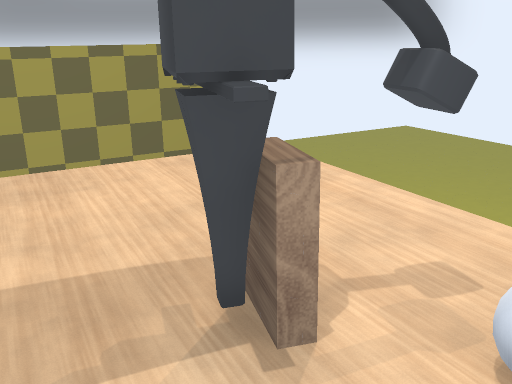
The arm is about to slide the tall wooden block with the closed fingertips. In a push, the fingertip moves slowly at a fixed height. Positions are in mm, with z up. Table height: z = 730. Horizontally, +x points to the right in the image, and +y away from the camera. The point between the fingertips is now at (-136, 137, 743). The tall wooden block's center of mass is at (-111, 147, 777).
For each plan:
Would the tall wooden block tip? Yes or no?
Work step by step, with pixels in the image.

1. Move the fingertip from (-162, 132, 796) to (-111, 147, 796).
Center of mass: (276, 235)
Path: (174, 212) to (275, 201)
The push is 66 mm up, and the edge of the base is 11 mm past the center of mass.
Tipping takes table friction over about 0.2, and most tables have more.
Answer: Yes
